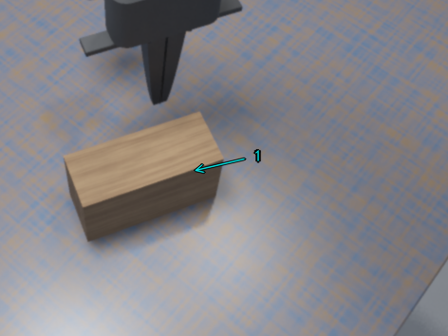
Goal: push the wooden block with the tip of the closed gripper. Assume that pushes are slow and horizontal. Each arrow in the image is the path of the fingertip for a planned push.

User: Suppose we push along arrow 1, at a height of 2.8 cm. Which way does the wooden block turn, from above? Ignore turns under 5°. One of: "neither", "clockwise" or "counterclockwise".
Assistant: neither
